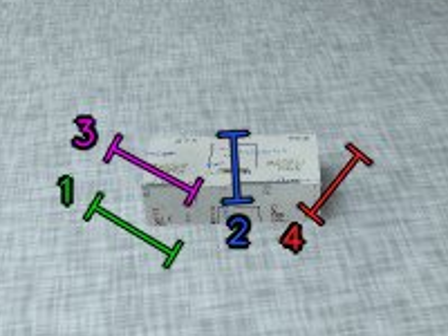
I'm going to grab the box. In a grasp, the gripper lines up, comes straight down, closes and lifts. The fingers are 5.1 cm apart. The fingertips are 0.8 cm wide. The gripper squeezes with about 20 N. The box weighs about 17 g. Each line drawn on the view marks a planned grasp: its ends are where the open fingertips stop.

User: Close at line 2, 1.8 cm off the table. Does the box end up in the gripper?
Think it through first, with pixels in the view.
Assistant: Open fingertips: [233, 133] and [237, 200]
Way in: clear.
The fingers overlap it by 0.5 cm from their tips.
Width at the pads: 3.7 cm
Once gripped, the pads press on it head-on.
Weight: about 17 g
Center of mass: [233, 179], 0.1 cm horizontally from the middle of where it's gripped
The pads can hold that.
Answer: Yes
